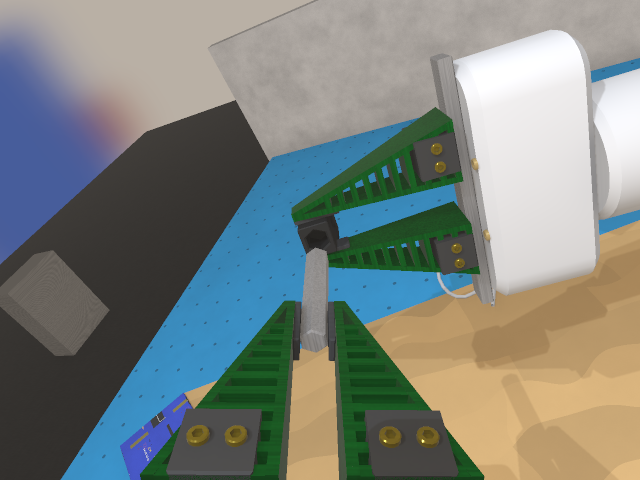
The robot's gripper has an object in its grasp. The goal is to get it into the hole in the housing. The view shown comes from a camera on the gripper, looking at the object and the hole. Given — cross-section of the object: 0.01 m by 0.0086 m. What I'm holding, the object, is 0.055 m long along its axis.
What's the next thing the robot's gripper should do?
Swing the object's tail end 2 degrees towards the camera, pivoting on its tip. Roll it 8 degrees counterclockwise, as seen from its tail end. Then guide it straight in.
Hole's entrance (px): [317, 241]
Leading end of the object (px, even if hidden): [317, 256]
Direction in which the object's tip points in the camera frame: [0.02, -0.48, 0.88]
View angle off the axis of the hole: 26 degrees
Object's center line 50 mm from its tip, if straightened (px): [317, 327]
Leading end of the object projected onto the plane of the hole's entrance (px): [317, 240]
